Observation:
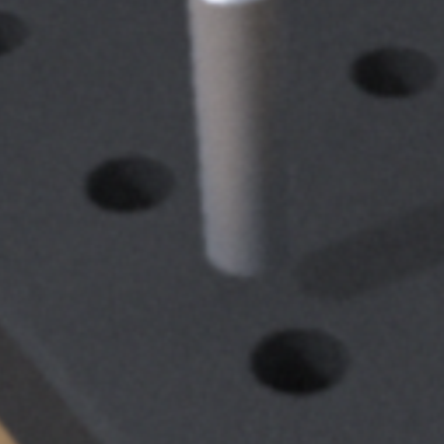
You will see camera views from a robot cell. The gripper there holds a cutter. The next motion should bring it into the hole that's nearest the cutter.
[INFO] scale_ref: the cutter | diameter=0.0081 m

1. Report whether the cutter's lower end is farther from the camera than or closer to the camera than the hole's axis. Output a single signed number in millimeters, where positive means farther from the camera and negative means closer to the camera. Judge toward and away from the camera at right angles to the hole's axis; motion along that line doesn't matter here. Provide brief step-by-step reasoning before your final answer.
Bottom at [250, 254], hole at [300, 359]
Gap along the axis ≈ 6.3 mm
Pushed straight in, it lands at [254, 304]
Its miss has a component of 57.4 px farther from the camera
Scale that way ≈ 7.23 px/mm
Offset = 57.4 / 7.23 = 7.9 mm
Answer: +7.9
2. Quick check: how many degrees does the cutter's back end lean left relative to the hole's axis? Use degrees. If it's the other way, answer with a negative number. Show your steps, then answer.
Bottom at [250, 254]
20 mm back along its center line: [241, 76]
If it were straight, that would be at [236, 79]
The difference has a component of 4.6 px right
At about 11.49 px/mm, that's 4.6 / 11.49 = 0.4 mm
Its back end leans asin(0.4 / 20) = 1° that way, so its bottom points left
Answer: -1
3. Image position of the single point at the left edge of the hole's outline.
[250, 362]
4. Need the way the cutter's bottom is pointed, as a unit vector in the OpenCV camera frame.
[0.03, 0.75, 0.66]
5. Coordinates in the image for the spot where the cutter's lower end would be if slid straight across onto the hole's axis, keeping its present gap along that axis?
[297, 308]
